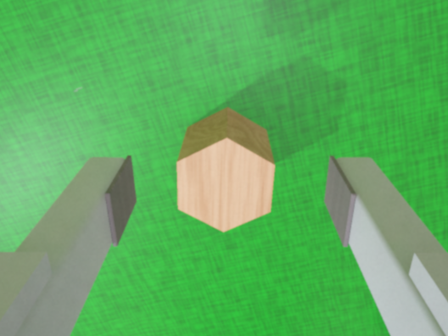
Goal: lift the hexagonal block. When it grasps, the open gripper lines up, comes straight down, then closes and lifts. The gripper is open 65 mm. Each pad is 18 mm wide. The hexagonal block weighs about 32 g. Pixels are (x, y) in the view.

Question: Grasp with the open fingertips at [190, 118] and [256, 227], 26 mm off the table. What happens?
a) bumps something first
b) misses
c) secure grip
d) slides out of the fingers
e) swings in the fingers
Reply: c
